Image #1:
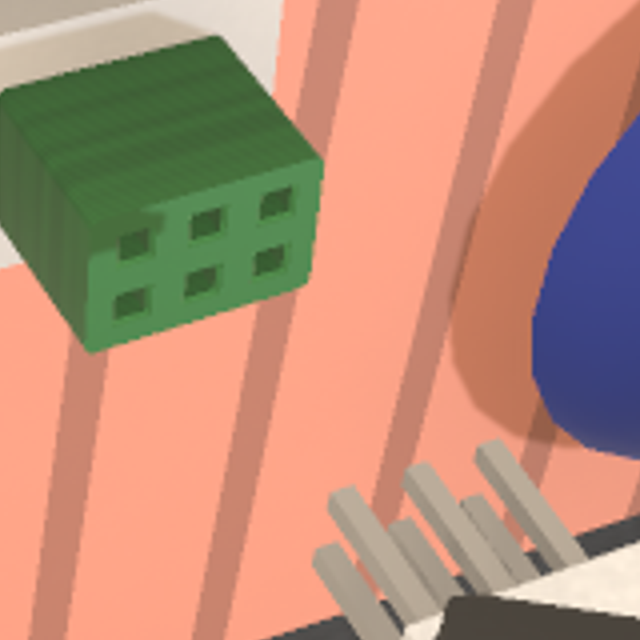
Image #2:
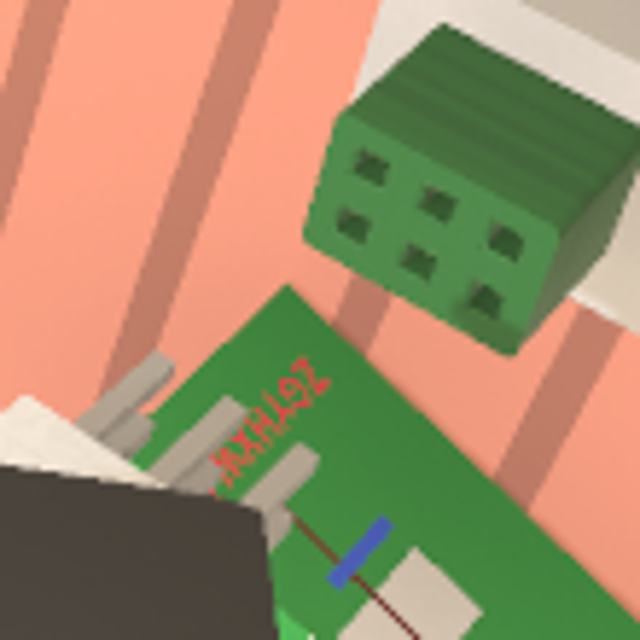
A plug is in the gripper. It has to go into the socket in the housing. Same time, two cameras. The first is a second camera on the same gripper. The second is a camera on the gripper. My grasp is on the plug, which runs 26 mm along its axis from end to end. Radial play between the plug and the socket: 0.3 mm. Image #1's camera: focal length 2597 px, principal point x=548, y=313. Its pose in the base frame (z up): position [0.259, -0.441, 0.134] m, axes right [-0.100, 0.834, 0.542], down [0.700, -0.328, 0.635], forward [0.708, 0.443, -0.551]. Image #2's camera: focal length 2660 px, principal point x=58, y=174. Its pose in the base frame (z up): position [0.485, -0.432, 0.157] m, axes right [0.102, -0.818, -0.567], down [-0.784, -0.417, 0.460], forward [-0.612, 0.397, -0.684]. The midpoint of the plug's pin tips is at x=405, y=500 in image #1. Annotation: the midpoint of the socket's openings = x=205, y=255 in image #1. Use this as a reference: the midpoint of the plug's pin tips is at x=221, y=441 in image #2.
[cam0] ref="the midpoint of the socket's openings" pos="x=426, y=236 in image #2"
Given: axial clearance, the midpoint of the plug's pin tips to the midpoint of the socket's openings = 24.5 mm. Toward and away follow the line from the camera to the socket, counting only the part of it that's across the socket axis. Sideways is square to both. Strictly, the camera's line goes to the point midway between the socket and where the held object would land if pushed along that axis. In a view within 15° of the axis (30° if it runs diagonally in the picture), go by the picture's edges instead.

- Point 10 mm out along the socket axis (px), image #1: x=280, y=355
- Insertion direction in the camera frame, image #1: [-0.54, -0.63, 0.55]
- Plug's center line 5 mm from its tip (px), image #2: x=178, y=483
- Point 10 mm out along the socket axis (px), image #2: x=350, y=311
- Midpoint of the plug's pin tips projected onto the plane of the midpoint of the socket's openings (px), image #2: x=418, y=243
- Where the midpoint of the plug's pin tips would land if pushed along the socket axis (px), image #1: x=210, y=243

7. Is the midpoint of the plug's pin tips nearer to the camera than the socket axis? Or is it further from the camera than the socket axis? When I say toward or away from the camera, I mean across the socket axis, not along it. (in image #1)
Nearer

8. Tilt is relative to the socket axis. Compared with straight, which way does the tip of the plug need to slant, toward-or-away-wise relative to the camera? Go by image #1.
Away from the camera

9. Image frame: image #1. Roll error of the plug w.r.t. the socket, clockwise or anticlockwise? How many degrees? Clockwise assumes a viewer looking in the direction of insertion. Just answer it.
Clockwise, 3°

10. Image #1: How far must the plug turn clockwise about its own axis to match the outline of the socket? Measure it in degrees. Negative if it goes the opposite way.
-3
